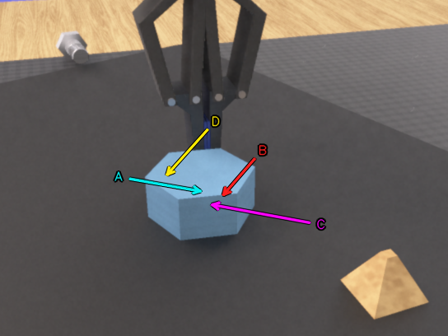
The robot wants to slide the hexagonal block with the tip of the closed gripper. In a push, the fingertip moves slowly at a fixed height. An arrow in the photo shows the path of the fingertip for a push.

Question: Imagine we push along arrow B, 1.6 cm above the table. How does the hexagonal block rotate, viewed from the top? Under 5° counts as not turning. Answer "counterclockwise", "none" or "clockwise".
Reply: clockwise
